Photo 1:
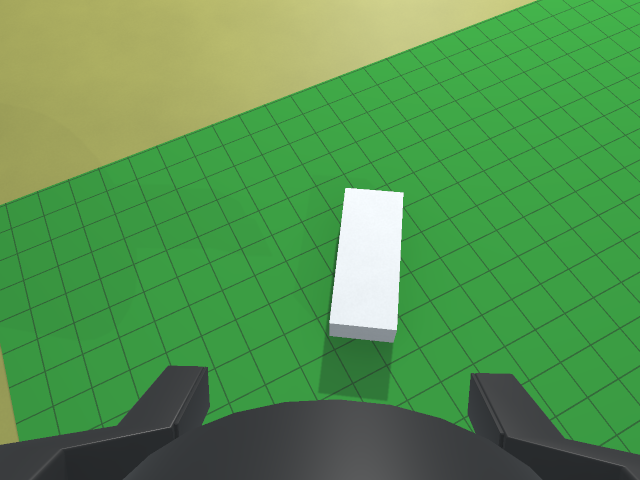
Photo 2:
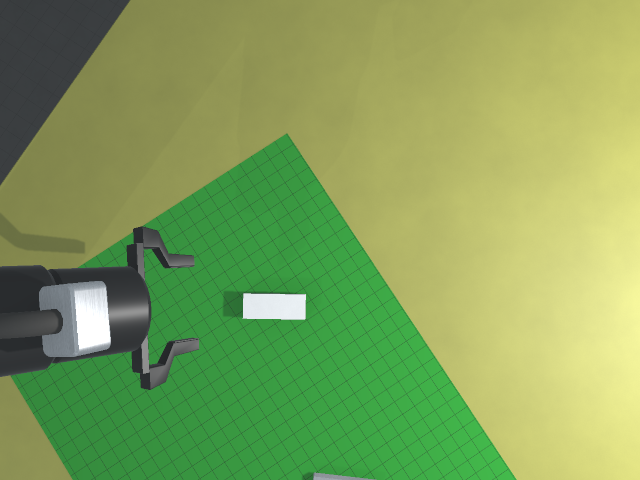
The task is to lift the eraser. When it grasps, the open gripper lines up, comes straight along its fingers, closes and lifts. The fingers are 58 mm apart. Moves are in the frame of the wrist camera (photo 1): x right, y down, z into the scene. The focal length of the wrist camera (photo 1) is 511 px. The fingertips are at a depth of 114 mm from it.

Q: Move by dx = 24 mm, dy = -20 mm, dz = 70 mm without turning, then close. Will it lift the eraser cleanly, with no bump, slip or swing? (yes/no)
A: yes
